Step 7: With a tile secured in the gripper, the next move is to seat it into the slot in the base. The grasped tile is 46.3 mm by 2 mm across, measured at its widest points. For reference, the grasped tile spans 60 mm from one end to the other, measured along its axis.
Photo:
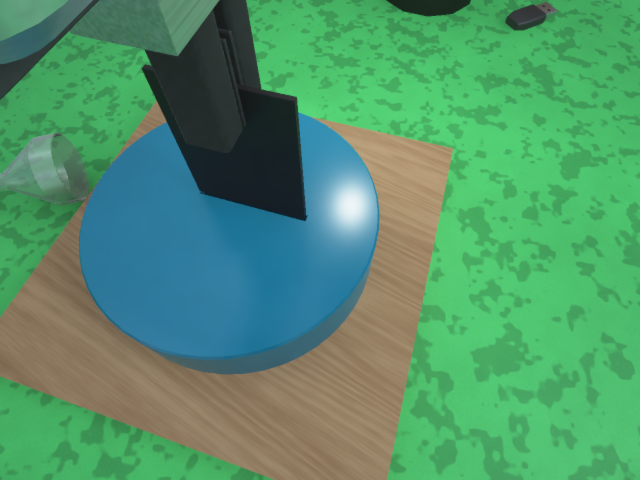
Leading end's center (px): (251, 202)
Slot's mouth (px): (252, 204)
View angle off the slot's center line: 35°
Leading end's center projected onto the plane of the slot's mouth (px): (252, 204)
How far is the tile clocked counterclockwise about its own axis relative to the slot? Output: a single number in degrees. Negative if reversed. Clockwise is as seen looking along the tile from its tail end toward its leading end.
0
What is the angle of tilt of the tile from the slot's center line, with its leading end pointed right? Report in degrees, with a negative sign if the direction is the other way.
0
